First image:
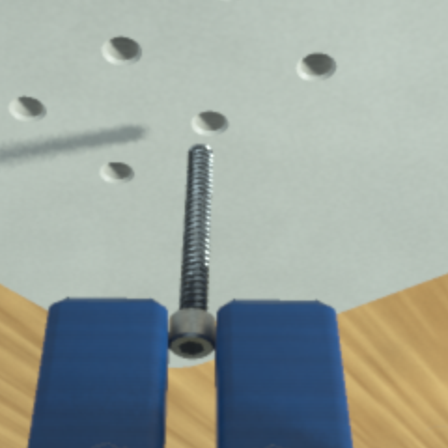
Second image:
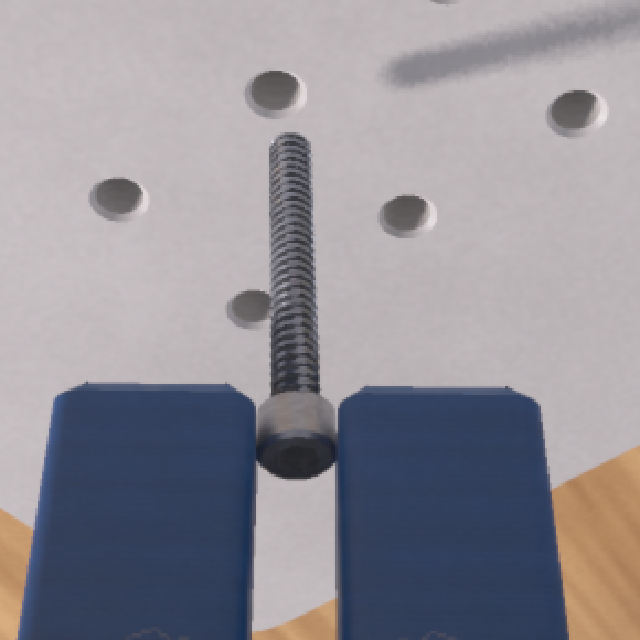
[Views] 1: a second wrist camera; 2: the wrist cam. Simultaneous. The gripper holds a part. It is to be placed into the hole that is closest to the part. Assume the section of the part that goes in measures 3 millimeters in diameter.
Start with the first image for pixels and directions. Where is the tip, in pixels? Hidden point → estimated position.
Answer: x=200, y=151

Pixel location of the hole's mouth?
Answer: x=209, y=123

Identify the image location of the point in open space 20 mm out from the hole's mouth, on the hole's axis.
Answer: x=206, y=264

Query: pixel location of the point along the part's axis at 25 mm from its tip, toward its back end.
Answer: x=191, y=339

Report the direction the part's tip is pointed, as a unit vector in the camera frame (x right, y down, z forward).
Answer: [0.04, -0.70, 0.71]

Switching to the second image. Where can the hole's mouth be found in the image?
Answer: x=275, y=94

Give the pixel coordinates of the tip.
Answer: x=290, y=146

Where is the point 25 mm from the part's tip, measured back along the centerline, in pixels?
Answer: x=296, y=445

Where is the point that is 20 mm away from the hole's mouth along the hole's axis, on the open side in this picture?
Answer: x=274, y=294

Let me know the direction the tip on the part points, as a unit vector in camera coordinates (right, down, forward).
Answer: [-0.02, -0.64, 0.77]

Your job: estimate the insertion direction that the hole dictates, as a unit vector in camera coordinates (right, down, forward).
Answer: [-0.01, -0.60, 0.80]

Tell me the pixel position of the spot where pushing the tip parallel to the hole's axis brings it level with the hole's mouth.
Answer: x=289, y=102

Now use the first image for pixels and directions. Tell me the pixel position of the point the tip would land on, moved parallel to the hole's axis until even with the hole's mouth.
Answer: x=201, y=119

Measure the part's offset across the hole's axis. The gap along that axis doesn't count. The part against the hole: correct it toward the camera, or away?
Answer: away

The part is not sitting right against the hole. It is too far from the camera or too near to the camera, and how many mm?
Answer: Too near to the camera, by 1 mm.

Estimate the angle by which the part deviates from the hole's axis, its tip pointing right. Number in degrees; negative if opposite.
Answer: 1

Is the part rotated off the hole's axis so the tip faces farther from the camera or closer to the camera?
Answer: farther

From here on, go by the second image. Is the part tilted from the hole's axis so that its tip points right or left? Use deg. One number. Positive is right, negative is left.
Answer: -1

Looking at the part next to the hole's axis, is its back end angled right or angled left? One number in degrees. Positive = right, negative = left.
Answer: 1
